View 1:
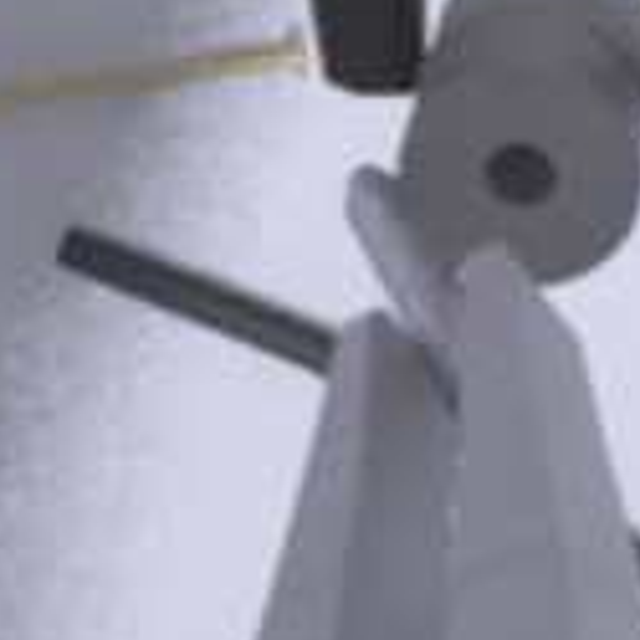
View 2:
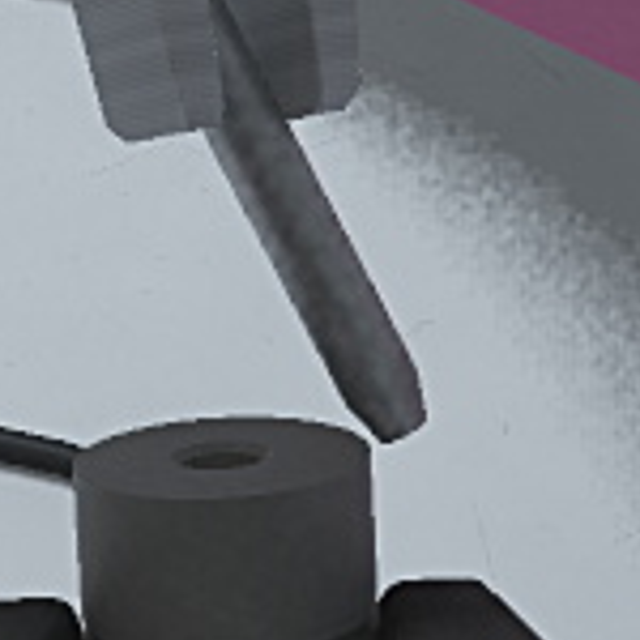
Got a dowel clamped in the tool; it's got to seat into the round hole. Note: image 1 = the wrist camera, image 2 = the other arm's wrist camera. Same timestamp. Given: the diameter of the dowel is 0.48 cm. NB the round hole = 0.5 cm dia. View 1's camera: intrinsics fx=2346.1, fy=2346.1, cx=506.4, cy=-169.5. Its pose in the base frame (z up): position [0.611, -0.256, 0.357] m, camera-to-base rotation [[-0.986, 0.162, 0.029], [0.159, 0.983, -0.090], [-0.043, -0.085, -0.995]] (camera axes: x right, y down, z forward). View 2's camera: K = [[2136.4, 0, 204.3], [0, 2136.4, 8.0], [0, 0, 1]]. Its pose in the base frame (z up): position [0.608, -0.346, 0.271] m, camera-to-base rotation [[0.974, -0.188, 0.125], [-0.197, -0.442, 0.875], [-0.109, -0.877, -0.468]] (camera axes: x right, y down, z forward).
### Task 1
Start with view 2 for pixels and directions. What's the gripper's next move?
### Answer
Swing the dowel's back end 25 degrees right, pivoting on its tip. Shift the dowel 10.9 mm left and 0.6 mm toward the camera. Then slide it straight in.
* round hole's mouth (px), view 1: [519, 179]
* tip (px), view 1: [366, 183]
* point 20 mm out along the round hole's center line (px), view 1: [490, 329]
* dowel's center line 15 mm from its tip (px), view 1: [427, 293]
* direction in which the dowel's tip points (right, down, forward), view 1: [-0.32, -0.35, 0.88]
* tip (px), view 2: [404, 430]
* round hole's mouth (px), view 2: [221, 454]
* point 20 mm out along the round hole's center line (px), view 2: [202, 120]
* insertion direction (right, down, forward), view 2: [0.06, 1.00, 0.06]
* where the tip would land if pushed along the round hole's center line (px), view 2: [404, 444]
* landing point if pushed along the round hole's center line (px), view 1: [367, 177]
